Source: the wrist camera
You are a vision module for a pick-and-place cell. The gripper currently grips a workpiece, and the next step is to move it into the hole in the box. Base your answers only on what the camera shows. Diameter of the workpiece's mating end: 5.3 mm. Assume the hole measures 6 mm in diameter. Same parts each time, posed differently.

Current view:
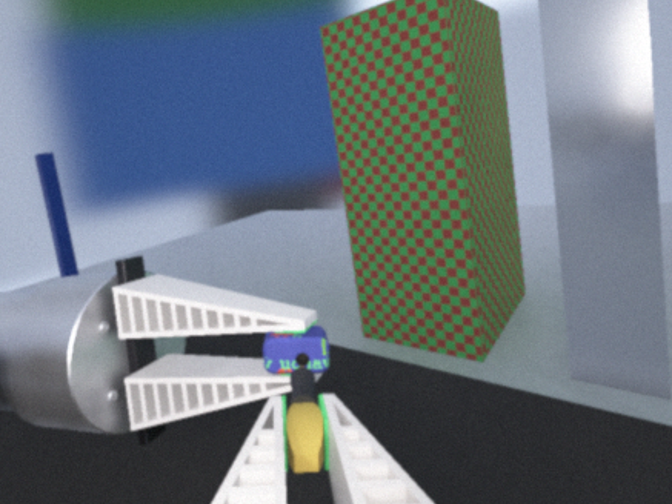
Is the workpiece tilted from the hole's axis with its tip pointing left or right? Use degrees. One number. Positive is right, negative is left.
0

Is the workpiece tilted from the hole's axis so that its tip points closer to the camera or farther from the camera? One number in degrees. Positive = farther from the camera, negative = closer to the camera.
0

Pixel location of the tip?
(302, 372)

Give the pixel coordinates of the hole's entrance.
(302, 359)

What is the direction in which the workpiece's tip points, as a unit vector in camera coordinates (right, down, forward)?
[0.01, -0.01, 1.00]

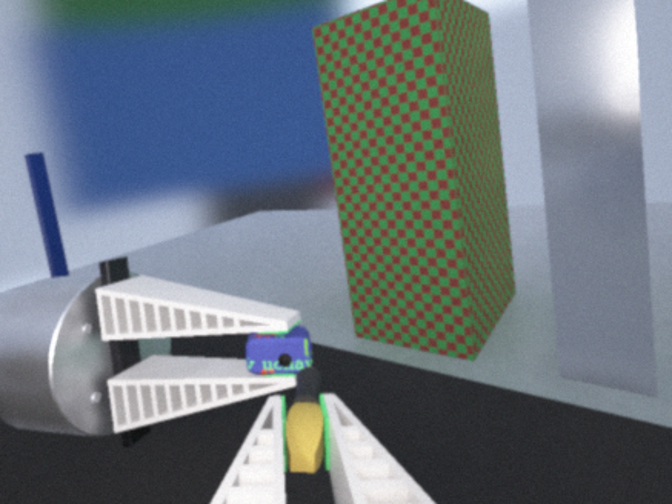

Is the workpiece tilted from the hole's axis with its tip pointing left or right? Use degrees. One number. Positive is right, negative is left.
+5

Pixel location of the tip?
(309, 372)

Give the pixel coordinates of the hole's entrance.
(284, 360)

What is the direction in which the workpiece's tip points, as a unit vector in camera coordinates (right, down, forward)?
[0.09, -0.02, 1.00]

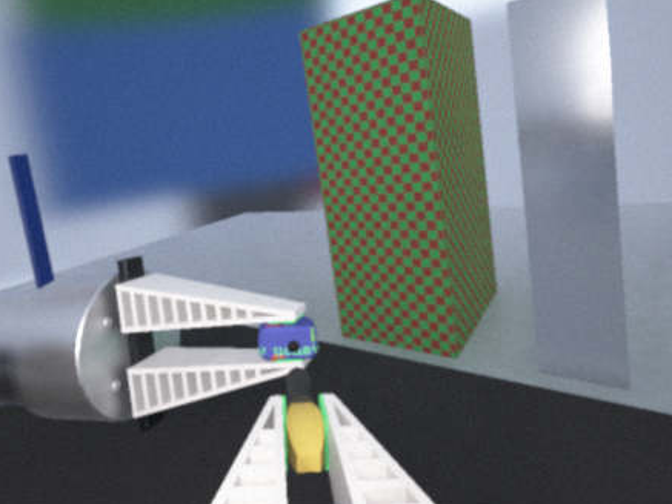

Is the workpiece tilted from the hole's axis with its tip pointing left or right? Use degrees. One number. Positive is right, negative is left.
0

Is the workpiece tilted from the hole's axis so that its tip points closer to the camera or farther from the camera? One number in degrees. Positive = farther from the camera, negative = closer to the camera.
0

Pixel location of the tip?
(297, 372)

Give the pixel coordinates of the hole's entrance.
(293, 346)

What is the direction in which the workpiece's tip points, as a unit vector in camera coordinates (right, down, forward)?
[-0.04, -0.01, 1.00]

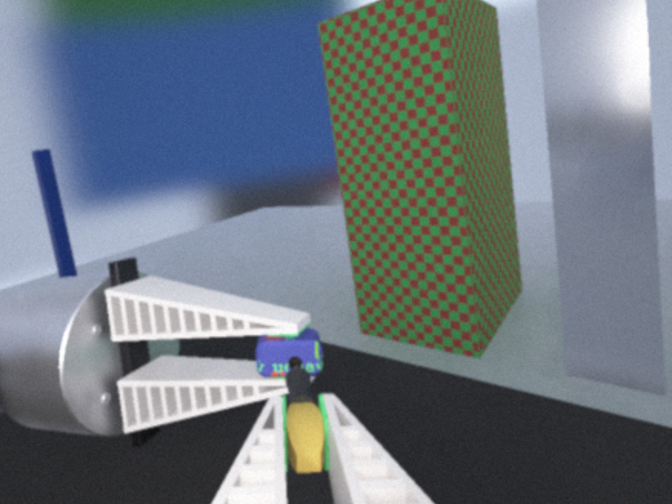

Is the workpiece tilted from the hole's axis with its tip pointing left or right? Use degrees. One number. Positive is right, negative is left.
-3

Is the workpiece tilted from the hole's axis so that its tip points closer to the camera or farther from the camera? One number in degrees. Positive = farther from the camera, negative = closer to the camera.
+1

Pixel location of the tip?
(297, 372)

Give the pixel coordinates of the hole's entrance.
(295, 363)

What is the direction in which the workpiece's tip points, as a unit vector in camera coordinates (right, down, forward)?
[-0.04, -0.01, 1.00]

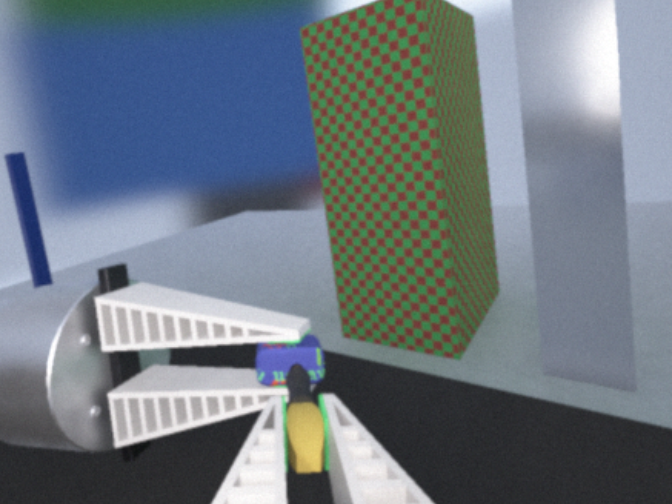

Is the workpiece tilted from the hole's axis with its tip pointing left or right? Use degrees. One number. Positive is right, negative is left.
0

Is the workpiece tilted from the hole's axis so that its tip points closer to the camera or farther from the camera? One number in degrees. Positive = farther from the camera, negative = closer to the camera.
0

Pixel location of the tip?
(297, 372)

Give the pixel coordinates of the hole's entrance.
(296, 370)

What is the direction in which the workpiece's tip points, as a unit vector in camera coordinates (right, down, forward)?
[-0.04, -0.01, 1.00]

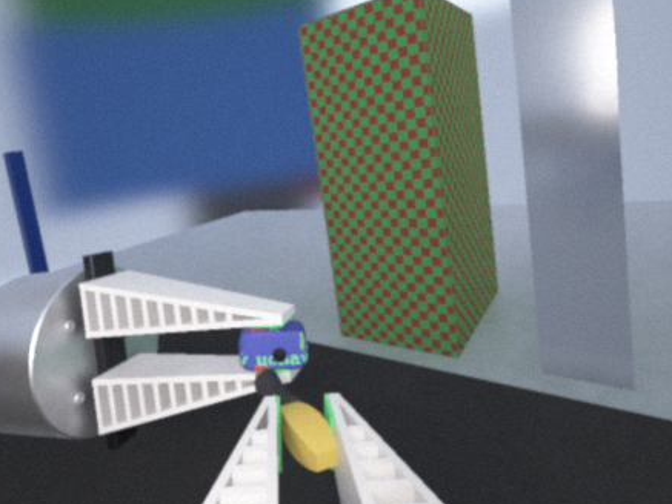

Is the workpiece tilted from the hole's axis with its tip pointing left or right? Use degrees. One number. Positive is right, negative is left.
-21

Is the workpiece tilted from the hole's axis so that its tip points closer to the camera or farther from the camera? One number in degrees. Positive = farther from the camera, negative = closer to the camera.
0

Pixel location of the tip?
(261, 375)

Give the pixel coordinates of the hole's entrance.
(279, 355)

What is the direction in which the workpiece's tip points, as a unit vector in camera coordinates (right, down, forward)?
[-0.39, -0.02, 0.92]

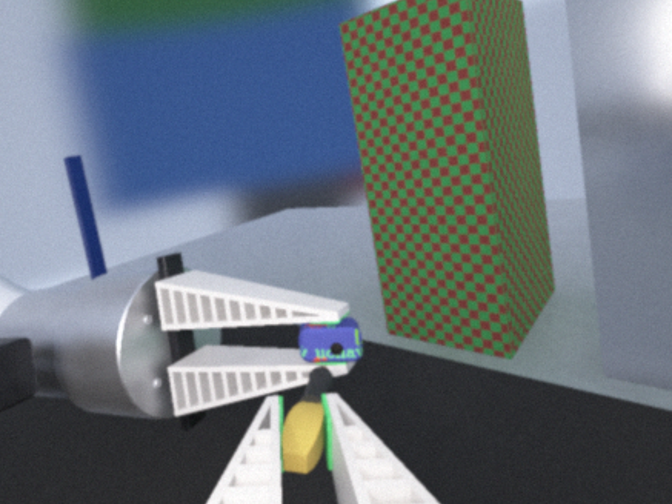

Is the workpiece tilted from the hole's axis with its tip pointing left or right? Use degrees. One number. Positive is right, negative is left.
+9

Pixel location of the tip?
(323, 371)

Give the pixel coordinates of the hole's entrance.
(336, 349)

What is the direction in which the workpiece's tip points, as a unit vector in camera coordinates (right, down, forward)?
[0.23, -0.03, 0.97]

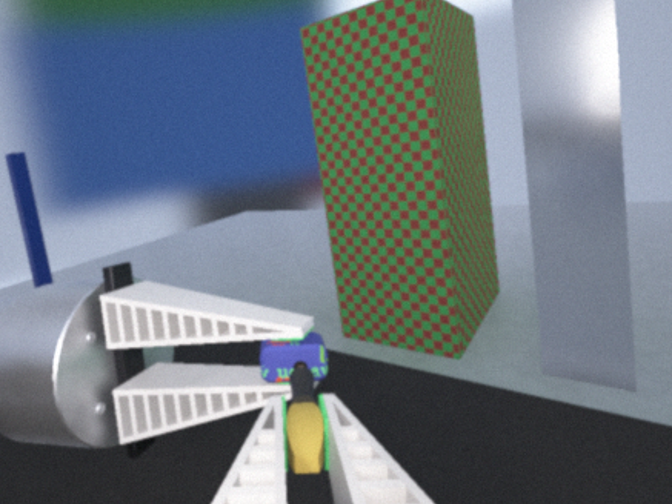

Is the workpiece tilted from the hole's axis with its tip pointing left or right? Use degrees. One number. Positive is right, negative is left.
+2

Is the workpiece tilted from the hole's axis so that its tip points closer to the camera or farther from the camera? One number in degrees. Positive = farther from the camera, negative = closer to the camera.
0

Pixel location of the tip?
(301, 371)

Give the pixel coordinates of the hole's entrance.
(300, 367)

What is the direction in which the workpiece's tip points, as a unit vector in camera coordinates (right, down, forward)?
[0.00, -0.02, 1.00]
